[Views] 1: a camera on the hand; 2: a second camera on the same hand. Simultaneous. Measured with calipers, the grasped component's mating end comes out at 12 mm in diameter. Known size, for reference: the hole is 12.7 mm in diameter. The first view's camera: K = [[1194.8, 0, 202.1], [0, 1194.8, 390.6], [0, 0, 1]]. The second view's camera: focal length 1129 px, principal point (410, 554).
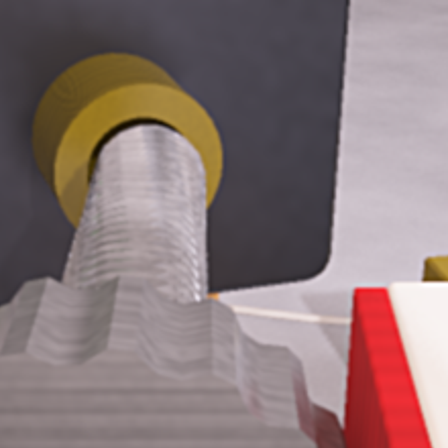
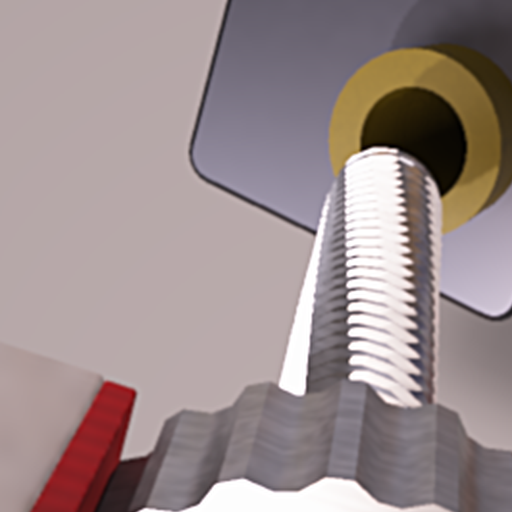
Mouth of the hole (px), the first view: (140, 170)
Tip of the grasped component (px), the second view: (385, 204)
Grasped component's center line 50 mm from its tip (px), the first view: (121, 390)

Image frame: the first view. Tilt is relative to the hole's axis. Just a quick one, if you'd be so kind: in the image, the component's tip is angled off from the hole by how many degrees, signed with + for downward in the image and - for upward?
+4°

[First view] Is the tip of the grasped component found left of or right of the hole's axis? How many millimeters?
Left, 2 mm
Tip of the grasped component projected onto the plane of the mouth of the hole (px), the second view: (418, 187)
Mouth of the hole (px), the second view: (412, 147)

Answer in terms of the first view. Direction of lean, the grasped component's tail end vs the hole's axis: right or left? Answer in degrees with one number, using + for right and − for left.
-18

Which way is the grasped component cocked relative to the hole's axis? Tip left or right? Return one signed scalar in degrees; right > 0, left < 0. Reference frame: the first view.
18
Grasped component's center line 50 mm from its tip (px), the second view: (349, 460)

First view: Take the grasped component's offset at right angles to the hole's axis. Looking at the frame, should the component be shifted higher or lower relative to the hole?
Lower

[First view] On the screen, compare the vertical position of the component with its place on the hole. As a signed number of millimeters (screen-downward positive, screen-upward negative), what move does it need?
+4 mm
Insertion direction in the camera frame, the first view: [-0.31, -0.49, 0.81]
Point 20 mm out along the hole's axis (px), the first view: (192, 237)
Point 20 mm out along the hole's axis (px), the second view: (351, 171)
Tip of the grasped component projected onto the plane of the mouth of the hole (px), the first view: (120, 141)
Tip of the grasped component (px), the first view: (149, 177)

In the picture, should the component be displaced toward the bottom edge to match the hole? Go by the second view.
No

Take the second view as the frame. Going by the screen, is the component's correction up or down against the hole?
The correction is up on the screen.
